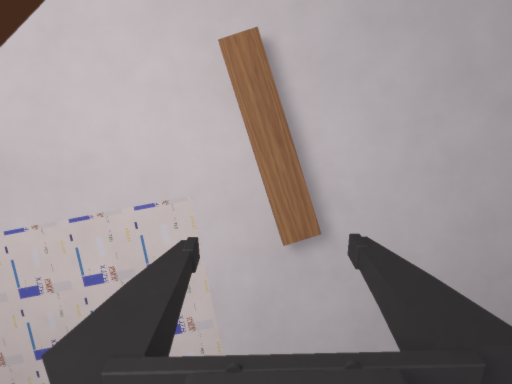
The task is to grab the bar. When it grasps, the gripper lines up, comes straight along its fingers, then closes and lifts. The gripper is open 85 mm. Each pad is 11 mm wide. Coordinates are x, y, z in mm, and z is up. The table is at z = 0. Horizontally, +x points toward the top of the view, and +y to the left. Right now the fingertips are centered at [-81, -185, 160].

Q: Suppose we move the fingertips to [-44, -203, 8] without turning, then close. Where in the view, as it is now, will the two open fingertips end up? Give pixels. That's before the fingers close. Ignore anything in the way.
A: [241, 175] and [323, 174]

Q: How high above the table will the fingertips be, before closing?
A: 8 mm

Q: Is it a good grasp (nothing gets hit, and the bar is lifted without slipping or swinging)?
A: Yes.
